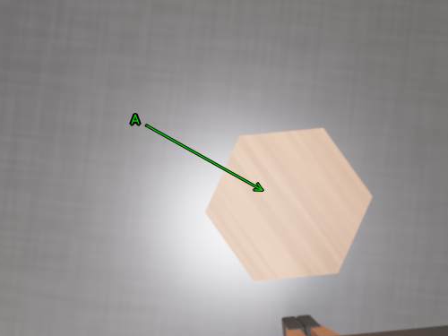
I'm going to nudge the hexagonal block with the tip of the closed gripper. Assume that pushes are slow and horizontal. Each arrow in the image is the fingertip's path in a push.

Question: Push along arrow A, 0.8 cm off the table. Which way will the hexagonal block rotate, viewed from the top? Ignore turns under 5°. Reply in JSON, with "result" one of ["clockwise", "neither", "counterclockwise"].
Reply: {"result": "neither"}
